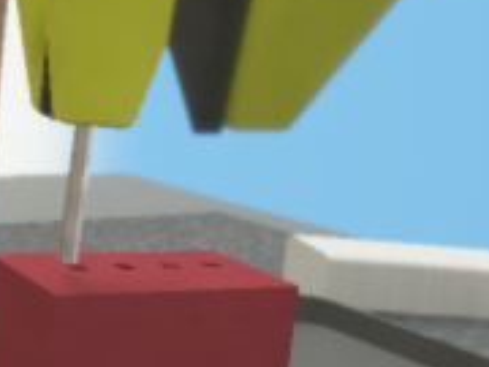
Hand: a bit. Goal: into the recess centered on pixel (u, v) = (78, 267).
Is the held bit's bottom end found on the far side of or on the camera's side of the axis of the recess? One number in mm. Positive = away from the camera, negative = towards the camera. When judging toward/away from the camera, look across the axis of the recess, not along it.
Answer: -7.2
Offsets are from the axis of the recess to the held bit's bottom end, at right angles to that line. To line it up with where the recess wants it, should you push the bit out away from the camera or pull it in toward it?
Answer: Push out
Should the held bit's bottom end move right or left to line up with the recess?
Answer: Right
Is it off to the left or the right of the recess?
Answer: left
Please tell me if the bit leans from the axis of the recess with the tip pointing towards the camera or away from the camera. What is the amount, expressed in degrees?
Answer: Towards, 2°
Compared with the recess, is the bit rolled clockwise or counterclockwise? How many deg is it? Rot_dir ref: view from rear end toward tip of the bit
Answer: Can't tell exactly from this view: probably between 28° clockwise and 36° counterclockwise. I'd look again from closer, or from another side.
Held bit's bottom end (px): (66, 263)
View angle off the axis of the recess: 76°
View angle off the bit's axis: 78°
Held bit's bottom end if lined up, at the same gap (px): (79, 254)
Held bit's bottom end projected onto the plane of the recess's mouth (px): (65, 275)
